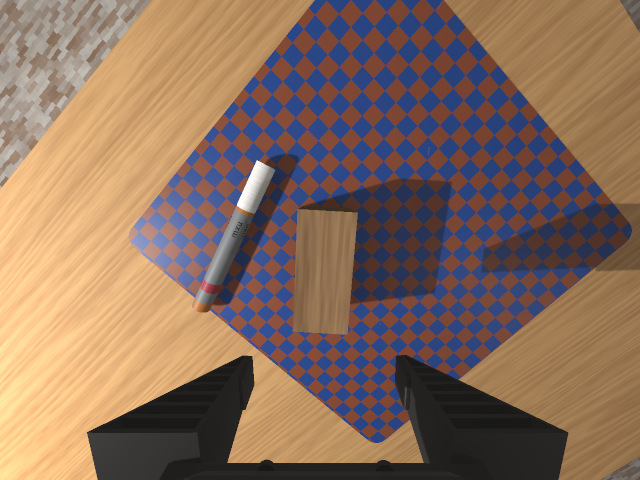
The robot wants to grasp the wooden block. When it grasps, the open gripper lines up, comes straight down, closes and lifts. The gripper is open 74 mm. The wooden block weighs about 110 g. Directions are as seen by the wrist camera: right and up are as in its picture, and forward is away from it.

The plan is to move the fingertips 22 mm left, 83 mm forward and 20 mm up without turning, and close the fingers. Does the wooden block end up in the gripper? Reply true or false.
false
